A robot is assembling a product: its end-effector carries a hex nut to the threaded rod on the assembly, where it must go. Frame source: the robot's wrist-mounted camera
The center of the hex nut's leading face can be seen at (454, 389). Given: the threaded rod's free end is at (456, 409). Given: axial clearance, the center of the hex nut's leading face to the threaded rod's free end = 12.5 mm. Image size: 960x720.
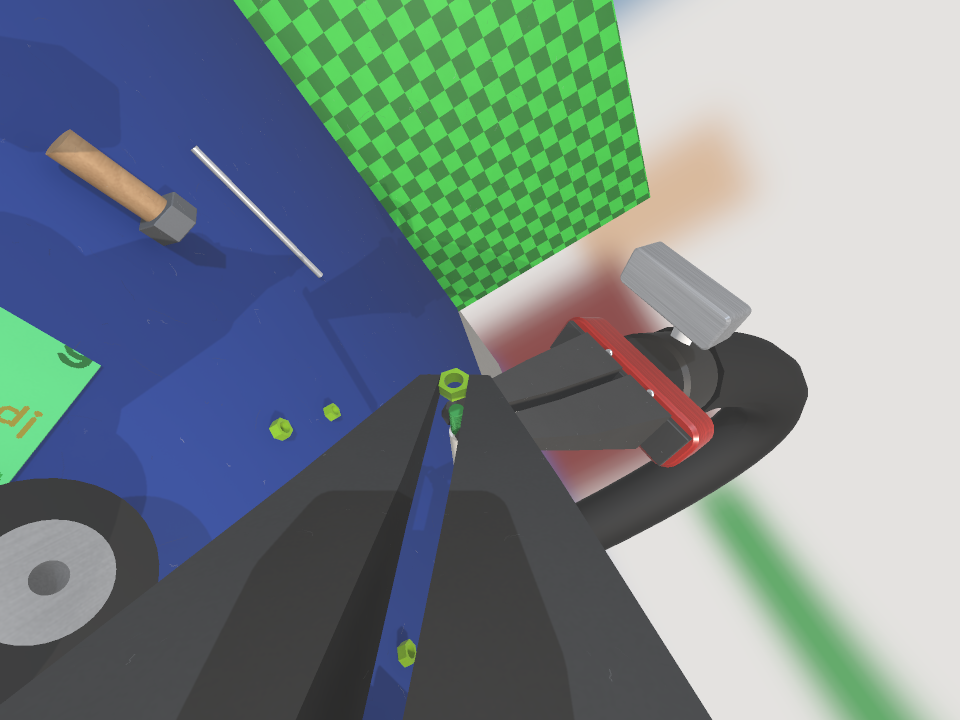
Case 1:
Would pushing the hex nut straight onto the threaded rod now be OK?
Yes. It's lined up and straight, so push it straight on.
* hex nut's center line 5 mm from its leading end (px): (453, 380)
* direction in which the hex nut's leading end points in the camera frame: [0.02, 0.65, 0.76]
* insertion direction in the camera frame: [0.02, 0.65, 0.76]
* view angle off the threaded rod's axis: 34°
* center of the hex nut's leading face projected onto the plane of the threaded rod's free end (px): (457, 409)
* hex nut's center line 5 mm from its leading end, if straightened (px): (453, 380)
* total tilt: 0°
